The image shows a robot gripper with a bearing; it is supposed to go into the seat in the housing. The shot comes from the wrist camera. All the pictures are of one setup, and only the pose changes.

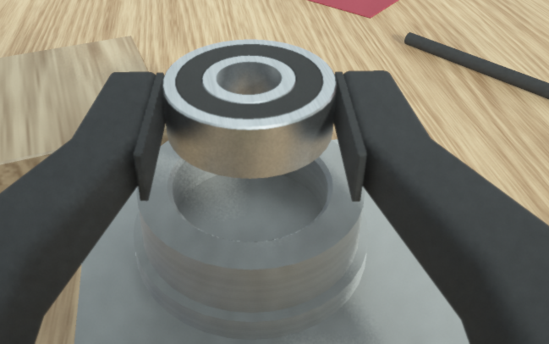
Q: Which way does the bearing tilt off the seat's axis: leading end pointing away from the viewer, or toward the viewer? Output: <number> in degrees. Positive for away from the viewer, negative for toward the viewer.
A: 0
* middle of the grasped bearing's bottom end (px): (249, 124)

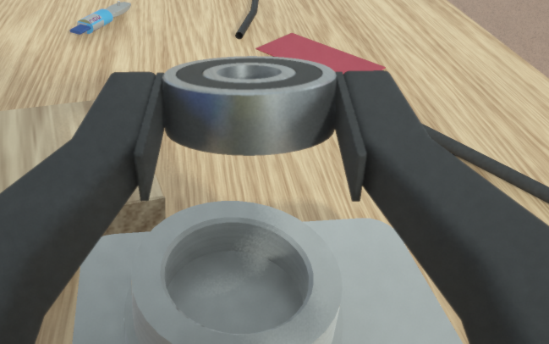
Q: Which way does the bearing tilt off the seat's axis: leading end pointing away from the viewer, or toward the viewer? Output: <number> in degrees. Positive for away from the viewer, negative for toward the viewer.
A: -14
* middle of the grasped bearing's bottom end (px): (249, 125)

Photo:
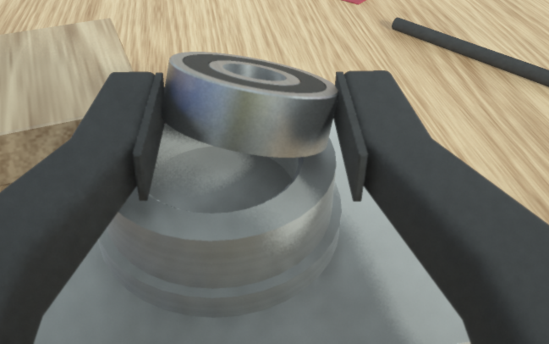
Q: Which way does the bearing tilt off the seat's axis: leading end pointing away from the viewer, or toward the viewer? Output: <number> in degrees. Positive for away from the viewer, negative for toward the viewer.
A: -18
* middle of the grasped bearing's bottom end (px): (244, 125)

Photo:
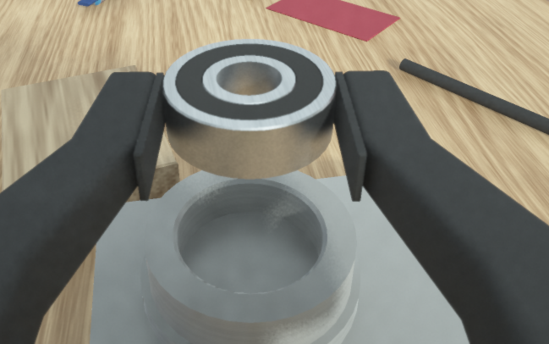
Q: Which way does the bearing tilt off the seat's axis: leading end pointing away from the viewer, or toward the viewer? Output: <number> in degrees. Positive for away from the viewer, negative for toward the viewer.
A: 0
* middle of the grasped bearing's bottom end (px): (249, 124)

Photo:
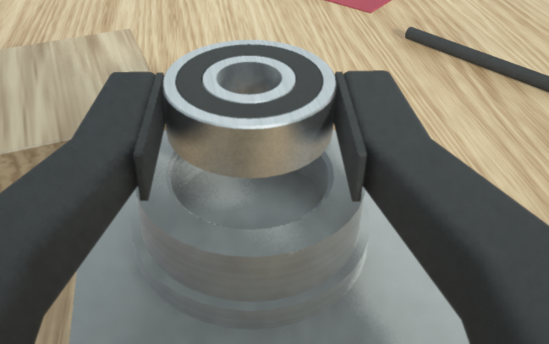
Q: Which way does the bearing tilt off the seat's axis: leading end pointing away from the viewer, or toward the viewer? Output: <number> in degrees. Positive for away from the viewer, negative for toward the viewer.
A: 0
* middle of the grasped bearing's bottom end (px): (249, 124)

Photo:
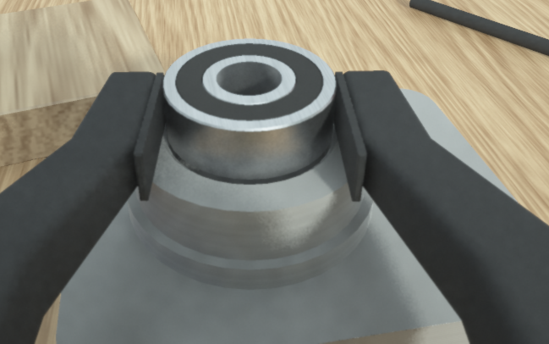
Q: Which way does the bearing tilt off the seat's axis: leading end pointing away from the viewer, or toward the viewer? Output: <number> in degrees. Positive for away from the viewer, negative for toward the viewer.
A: 0
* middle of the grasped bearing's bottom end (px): (249, 124)

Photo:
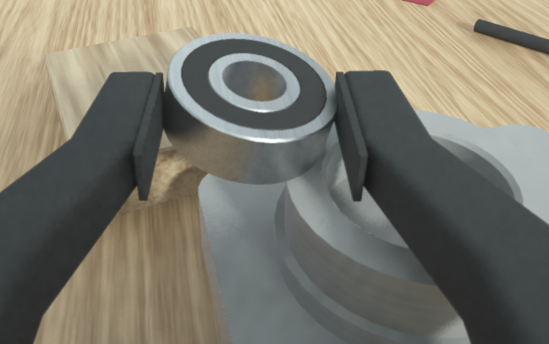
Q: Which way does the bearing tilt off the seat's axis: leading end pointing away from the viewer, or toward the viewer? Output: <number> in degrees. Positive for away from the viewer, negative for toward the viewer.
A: 4
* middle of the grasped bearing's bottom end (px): (243, 122)

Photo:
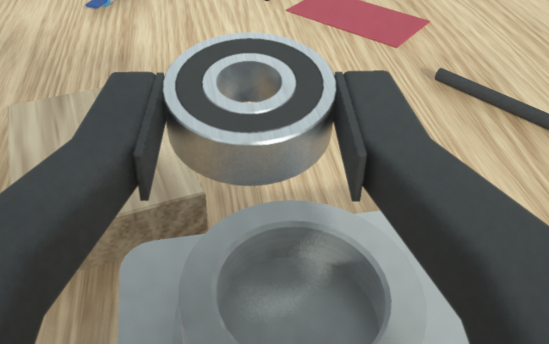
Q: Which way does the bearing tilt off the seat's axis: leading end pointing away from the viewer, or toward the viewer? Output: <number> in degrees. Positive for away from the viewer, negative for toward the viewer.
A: 7
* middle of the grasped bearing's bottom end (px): (249, 122)
